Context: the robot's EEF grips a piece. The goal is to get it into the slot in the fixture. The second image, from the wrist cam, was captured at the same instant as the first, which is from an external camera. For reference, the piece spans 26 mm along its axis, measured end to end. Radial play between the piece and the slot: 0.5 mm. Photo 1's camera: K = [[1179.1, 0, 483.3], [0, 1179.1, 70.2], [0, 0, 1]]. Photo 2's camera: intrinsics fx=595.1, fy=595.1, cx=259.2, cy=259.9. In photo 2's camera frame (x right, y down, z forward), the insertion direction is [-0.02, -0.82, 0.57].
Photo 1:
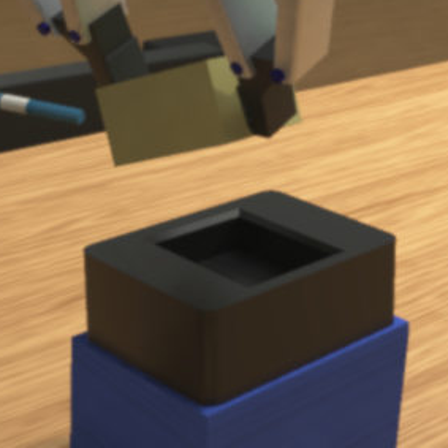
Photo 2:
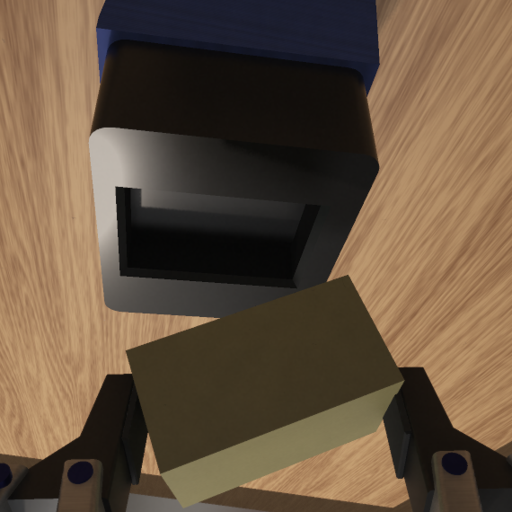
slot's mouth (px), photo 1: (243, 244)
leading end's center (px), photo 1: (209, 144)
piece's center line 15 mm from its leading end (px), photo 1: (198, 100)
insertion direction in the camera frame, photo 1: [-0.04, 0.97, 0.24]
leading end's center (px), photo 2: (243, 345)
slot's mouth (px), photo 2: (217, 243)
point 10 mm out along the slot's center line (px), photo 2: (216, 273)
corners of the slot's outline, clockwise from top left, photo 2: (123, 192), (321, 210), (292, 284), (126, 272)
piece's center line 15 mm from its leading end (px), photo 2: (266, 402)
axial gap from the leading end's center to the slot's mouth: 35.9 mm
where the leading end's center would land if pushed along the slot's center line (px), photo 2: (243, 226)
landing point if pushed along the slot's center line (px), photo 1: (210, 247)
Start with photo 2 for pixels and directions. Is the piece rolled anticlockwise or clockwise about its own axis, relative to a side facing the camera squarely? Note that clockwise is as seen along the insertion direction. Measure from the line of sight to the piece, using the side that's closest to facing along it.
clockwise
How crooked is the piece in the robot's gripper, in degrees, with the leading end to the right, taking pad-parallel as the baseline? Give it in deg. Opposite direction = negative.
-19.7
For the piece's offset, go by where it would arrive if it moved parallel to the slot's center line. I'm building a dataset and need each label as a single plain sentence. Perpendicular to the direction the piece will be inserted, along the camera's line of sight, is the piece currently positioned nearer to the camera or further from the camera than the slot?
It is positioned nearer to the camera.
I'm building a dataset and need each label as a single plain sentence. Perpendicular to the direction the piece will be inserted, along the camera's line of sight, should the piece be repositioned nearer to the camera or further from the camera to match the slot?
It should be repositioned further from the camera.
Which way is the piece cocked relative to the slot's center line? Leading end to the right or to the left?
left
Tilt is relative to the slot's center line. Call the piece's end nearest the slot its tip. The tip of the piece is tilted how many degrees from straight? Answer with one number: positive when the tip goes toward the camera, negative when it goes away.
+1.5°
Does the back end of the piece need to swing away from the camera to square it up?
No
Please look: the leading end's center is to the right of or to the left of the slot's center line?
right
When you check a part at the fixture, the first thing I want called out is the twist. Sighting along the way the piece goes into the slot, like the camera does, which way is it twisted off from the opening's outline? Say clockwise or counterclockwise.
counterclockwise
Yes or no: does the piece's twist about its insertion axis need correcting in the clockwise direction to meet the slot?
Yes
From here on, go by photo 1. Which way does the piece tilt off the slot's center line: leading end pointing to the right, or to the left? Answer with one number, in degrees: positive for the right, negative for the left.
12.7
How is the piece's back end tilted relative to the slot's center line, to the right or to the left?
left
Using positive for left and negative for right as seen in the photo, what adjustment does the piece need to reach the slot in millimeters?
-10.7 mm
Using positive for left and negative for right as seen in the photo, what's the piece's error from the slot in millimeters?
+10.7 mm
